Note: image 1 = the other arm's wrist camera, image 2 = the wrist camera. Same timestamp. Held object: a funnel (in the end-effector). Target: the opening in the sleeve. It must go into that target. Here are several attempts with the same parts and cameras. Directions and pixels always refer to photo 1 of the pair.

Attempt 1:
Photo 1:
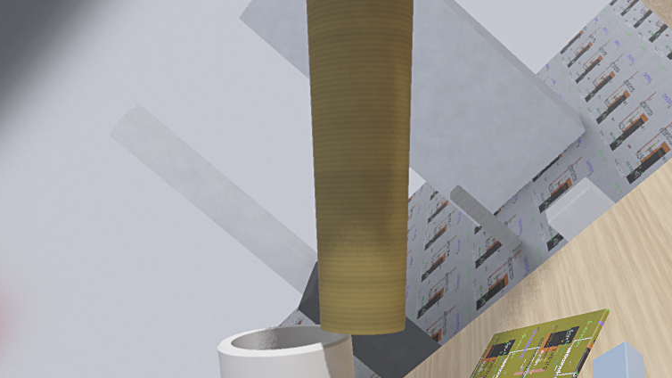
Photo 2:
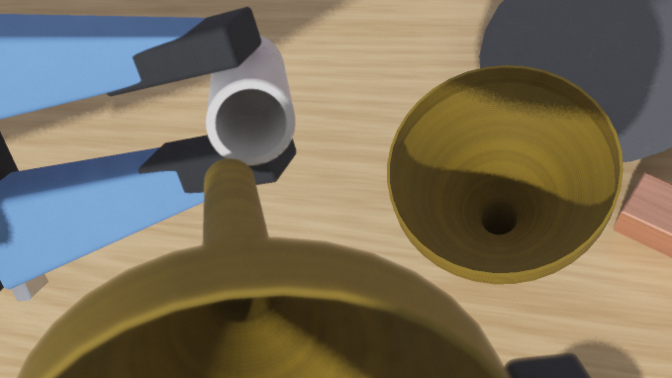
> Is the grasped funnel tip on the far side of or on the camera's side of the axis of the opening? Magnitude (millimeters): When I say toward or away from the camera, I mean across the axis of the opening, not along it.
camera's side, 7.4 mm
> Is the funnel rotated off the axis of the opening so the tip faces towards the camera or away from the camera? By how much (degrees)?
towards, 2°
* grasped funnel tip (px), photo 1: (362, 327)
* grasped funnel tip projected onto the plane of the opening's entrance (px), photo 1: (363, 342)

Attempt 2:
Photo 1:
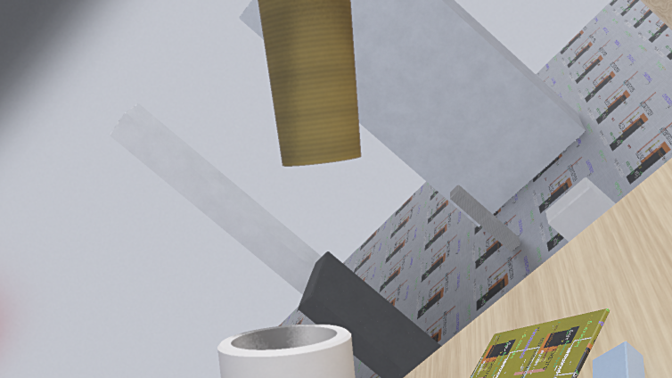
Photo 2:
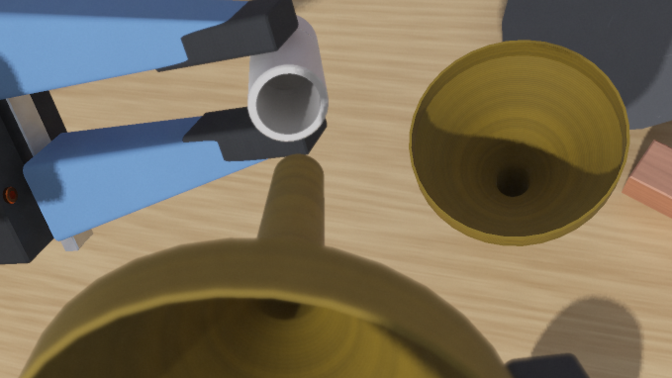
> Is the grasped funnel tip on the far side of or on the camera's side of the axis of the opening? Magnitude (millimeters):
camera's side, 0.2 mm
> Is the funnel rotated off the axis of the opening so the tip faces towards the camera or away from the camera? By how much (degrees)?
away, 5°
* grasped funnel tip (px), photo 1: (321, 161)
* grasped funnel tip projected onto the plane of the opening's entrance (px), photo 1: (337, 332)

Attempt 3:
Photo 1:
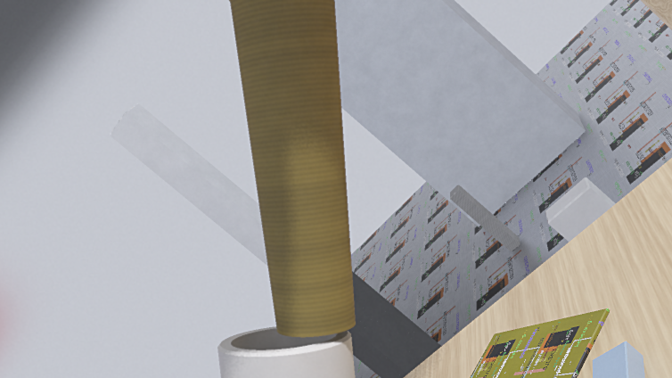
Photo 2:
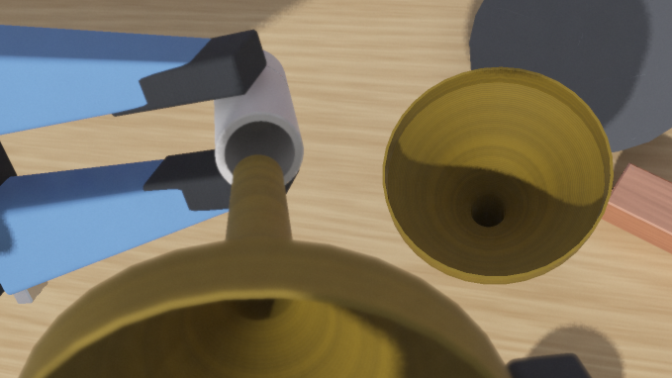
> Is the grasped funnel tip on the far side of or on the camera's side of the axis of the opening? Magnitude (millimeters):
camera's side, 1.7 mm
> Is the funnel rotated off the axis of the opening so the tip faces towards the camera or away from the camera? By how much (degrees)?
away, 3°
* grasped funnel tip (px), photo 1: (316, 326)
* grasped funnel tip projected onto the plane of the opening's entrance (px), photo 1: (317, 336)

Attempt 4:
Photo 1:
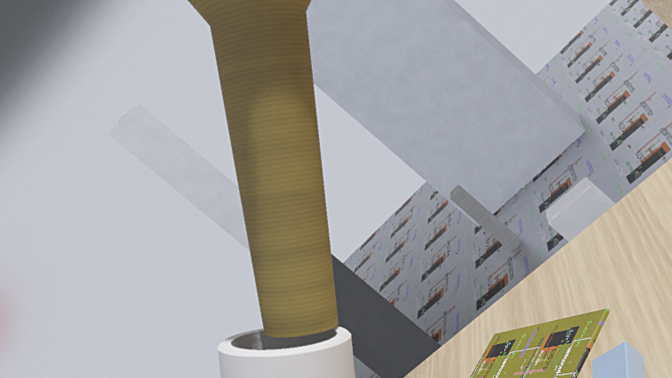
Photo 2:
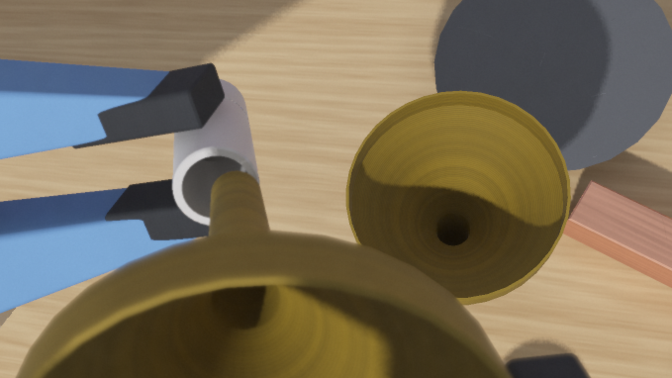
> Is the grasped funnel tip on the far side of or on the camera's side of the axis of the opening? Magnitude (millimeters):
far side, 3.5 mm
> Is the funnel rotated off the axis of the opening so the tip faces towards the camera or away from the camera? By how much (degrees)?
0°
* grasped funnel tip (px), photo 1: (301, 328)
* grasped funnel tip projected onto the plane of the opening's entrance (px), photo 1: (301, 330)
